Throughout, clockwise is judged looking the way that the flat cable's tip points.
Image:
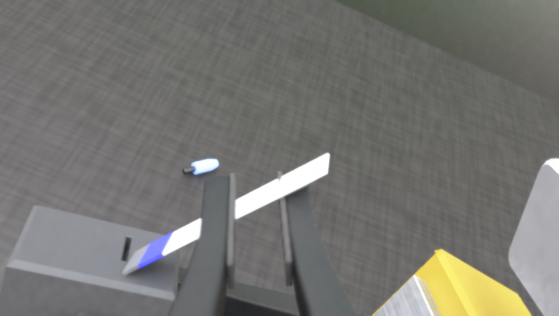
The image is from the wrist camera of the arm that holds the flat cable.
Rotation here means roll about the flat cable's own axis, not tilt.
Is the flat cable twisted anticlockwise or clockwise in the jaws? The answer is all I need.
clockwise
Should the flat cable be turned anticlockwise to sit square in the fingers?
yes
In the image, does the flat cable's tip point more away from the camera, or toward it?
away
